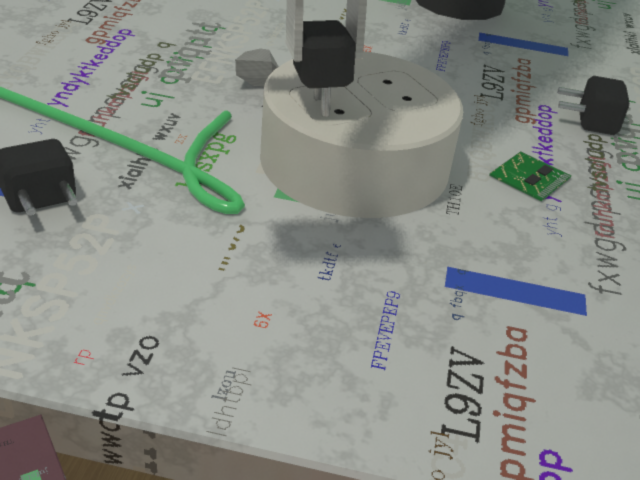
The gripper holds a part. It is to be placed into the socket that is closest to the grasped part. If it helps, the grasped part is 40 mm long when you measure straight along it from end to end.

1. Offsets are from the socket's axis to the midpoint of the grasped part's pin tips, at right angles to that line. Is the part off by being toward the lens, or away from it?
Toward the lens, 7.3 mm.
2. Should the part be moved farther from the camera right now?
Yes
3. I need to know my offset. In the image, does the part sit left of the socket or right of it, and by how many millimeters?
Left of it, 4.0 mm
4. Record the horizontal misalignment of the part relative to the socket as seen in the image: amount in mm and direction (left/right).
4.0 mm left
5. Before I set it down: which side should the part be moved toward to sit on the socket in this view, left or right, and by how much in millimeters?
Right, 4.0 millimeters
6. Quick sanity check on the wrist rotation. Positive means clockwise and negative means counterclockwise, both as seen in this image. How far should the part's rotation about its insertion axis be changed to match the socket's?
-17.5°
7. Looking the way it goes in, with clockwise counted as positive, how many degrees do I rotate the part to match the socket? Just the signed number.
-17.5
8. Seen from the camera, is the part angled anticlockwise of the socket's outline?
No
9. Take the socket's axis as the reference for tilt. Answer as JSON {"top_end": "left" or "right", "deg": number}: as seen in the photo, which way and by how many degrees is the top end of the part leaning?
{"top_end": "left", "deg": 3.8}
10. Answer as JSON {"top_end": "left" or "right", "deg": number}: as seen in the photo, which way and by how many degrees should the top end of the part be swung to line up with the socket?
{"top_end": "right", "deg": 3.8}
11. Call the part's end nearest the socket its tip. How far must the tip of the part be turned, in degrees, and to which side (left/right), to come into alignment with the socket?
3.8 degrees, left
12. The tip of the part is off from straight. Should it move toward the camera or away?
away
